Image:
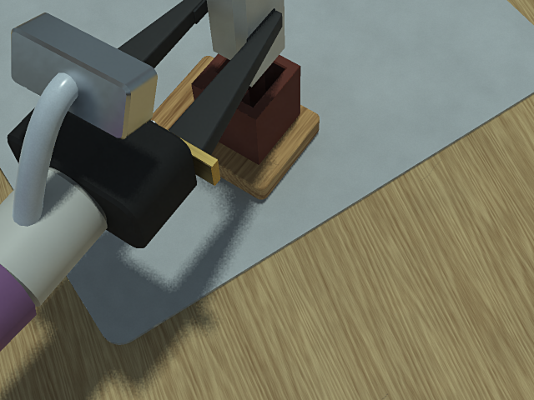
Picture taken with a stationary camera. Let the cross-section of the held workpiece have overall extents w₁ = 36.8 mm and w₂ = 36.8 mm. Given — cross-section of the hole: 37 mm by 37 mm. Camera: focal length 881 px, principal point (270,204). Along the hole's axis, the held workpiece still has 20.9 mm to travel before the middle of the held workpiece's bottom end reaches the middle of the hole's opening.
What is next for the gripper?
It's lined up and straight, so push it straight in.
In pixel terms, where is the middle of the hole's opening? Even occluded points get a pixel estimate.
(246,74)
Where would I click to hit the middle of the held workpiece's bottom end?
(244,54)
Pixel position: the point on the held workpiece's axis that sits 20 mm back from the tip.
(243,33)
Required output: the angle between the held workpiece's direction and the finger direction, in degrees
90
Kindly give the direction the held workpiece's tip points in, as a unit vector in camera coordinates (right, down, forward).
[0.02, 0.48, 0.88]
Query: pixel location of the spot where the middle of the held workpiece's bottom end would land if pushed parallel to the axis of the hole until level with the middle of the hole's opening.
(246,74)
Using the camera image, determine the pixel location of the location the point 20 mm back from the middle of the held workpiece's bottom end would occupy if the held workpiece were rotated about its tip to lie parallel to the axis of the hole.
(243,33)
